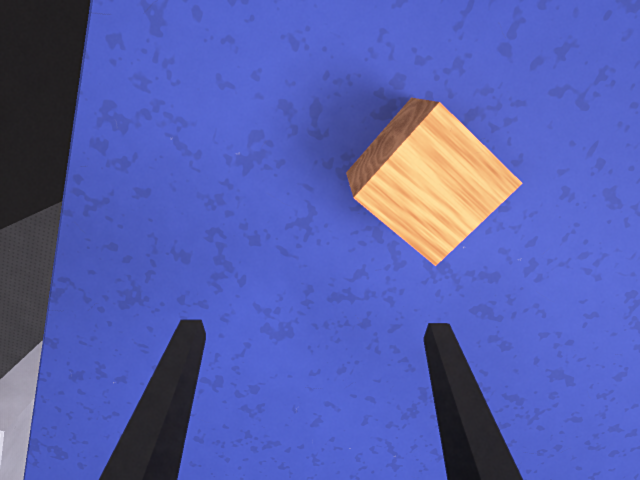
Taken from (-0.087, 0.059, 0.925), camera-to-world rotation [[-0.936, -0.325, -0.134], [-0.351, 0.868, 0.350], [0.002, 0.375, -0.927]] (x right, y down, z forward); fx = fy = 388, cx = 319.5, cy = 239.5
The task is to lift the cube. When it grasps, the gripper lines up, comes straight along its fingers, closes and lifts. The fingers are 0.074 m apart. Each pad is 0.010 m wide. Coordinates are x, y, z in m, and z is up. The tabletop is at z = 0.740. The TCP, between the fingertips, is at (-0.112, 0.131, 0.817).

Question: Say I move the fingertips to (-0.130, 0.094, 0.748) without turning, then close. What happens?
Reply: A finger hits the cube on the way in.

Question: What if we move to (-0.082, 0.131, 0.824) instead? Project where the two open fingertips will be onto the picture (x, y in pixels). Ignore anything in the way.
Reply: (98, 311) and (341, 315)

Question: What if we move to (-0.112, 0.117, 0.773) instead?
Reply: (240, 241) and (414, 244)

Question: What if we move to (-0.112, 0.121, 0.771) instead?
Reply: (238, 247) and (409, 250)

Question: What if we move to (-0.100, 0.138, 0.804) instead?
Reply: (174, 312) and (377, 315)
